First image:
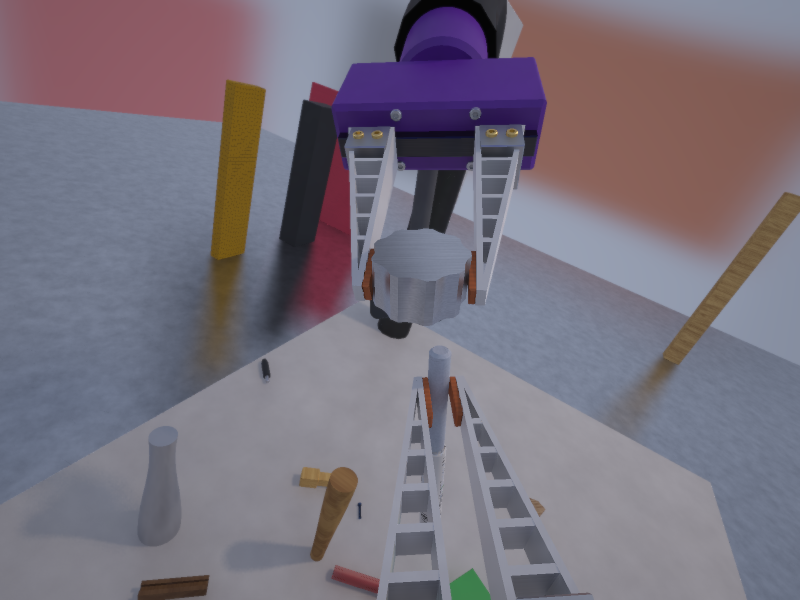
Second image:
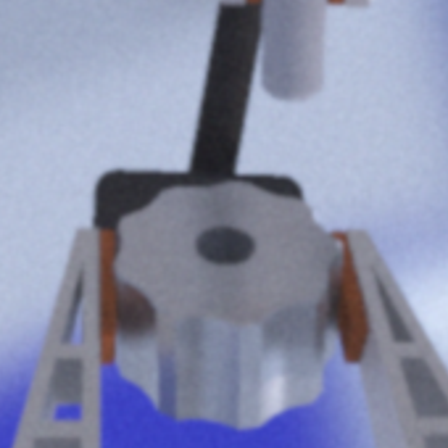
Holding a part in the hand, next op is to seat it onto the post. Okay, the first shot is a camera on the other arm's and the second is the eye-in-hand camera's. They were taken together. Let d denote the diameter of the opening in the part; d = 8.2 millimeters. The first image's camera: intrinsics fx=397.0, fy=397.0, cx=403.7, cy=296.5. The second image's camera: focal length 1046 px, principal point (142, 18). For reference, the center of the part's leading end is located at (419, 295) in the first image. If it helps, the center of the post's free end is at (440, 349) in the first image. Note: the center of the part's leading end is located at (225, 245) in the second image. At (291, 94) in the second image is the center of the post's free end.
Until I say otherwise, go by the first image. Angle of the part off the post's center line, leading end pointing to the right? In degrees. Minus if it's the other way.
-1
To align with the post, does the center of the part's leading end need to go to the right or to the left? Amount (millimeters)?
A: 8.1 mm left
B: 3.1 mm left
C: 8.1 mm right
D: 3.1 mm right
C
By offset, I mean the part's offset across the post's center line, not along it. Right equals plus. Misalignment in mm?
-8.1 mm
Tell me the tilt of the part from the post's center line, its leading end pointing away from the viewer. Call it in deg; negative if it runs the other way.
11
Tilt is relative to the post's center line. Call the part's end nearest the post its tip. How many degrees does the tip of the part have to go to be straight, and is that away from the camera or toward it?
11°, toward the camera
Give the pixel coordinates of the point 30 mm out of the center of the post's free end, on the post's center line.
(445, 271)
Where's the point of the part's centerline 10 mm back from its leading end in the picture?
(420, 270)
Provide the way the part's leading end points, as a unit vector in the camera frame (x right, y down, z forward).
[-0.02, 0.79, 0.61]
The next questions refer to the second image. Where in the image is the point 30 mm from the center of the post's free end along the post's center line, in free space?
(284, 306)
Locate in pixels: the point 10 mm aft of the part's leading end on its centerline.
(224, 305)
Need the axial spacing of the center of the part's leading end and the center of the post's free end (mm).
20.9 mm
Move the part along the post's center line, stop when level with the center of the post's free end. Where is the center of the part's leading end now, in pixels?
(228, 95)
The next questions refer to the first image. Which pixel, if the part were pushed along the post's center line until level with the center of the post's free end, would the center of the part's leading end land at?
(417, 348)
